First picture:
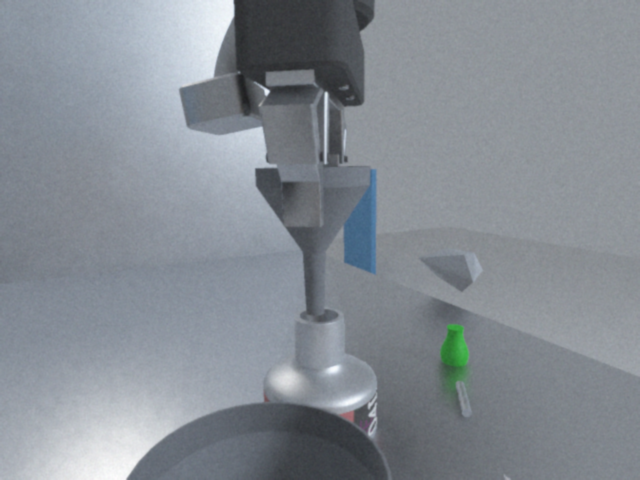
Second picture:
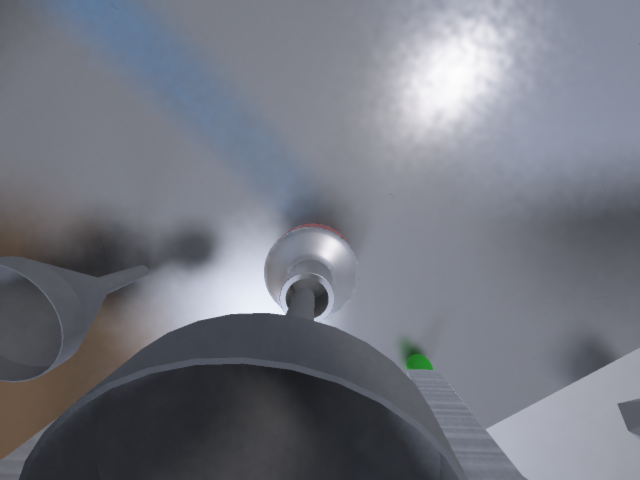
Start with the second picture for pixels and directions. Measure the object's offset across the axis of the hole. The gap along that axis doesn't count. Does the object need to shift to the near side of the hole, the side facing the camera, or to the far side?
far
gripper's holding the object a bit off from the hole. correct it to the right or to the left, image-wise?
to the right
